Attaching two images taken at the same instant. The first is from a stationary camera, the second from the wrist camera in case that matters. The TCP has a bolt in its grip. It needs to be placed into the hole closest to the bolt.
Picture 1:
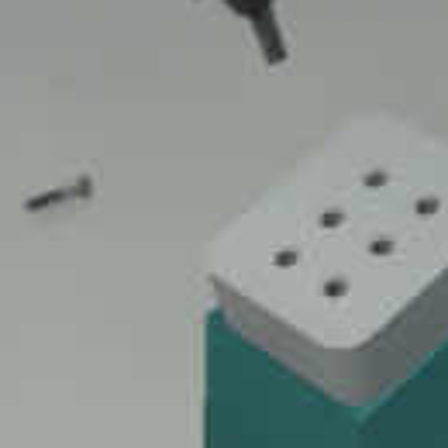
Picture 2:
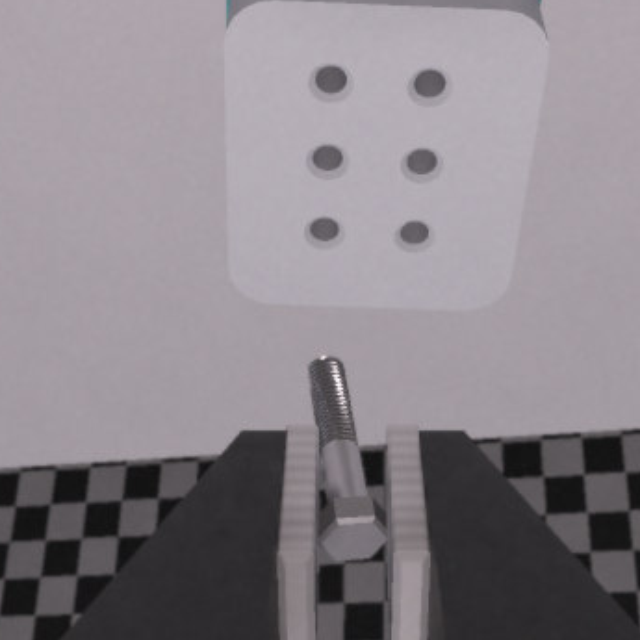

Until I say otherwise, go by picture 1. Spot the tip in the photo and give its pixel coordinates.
(276, 58)

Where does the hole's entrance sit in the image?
(334, 285)

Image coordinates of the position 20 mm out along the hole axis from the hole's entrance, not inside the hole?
(307, 189)

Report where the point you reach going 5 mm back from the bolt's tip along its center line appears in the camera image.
(264, 25)

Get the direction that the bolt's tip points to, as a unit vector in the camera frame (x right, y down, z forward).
[0.36, 0.68, 0.64]

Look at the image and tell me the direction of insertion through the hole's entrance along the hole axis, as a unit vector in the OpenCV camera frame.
[0.30, 0.61, 0.73]

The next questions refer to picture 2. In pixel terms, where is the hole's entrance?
(331, 83)

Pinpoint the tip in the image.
(325, 368)

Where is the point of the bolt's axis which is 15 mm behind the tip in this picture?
(350, 515)

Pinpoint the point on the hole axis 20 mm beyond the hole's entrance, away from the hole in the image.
(328, 194)

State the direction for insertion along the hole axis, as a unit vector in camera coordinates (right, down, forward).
[0.00, -0.66, 0.75]

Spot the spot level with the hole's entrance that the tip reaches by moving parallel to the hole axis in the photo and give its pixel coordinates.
(330, 90)

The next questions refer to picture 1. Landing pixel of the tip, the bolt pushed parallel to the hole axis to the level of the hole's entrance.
(338, 281)

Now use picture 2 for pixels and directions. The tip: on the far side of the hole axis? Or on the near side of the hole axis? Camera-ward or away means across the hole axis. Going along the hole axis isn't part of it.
far side

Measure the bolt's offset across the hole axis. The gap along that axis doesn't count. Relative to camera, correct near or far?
Near

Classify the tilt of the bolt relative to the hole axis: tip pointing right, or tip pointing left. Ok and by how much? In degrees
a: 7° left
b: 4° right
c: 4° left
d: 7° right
a

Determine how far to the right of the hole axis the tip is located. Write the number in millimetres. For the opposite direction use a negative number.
0
